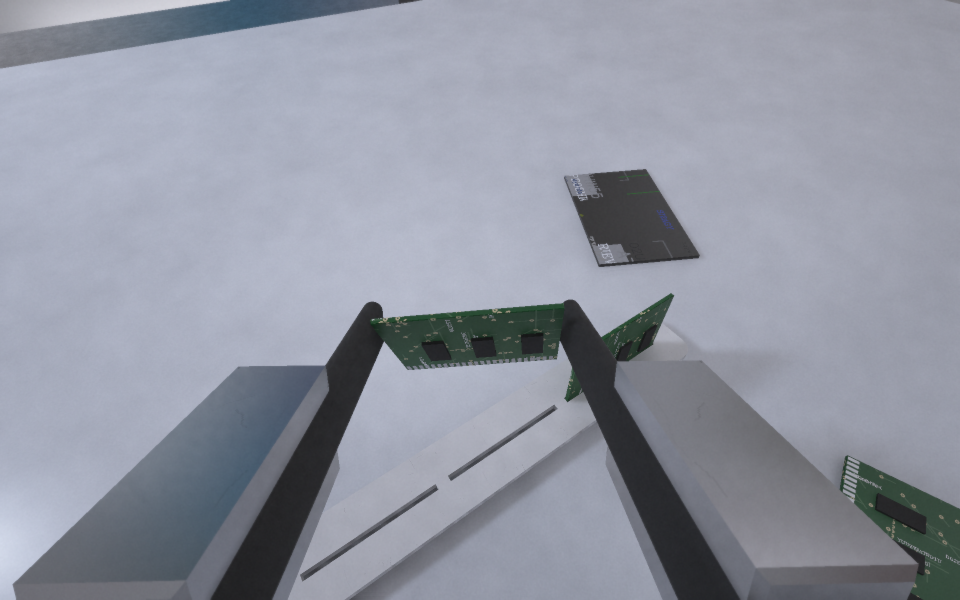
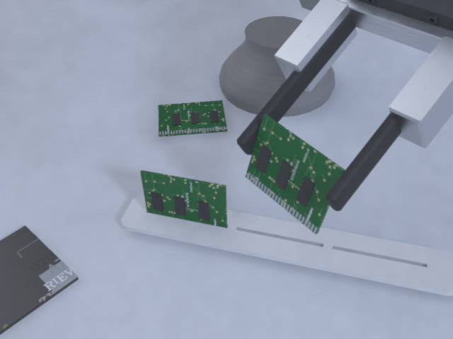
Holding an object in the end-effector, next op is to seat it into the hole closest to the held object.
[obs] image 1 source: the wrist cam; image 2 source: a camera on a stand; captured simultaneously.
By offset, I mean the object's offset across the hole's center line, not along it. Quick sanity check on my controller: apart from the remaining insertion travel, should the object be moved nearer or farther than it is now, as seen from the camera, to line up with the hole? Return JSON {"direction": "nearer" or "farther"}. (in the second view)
{"direction": "farther"}
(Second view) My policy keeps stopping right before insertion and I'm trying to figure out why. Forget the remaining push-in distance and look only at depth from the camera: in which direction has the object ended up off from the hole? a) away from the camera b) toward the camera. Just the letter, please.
b
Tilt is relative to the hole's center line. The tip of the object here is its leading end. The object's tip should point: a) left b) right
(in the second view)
b
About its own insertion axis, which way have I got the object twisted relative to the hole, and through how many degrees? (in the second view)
Clockwise, through 32 degrees.
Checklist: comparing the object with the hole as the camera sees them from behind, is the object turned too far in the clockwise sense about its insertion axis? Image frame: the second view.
Yes
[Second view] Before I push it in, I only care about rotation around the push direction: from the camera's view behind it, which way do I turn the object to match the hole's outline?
Counterclockwise
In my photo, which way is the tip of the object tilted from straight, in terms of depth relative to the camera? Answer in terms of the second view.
Toward the camera
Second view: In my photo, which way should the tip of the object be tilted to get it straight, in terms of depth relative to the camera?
Away from the camera
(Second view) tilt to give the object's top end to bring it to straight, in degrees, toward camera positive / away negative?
+8°
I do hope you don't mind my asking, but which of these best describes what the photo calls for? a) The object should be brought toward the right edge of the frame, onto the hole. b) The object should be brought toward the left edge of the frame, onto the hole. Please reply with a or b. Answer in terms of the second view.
a
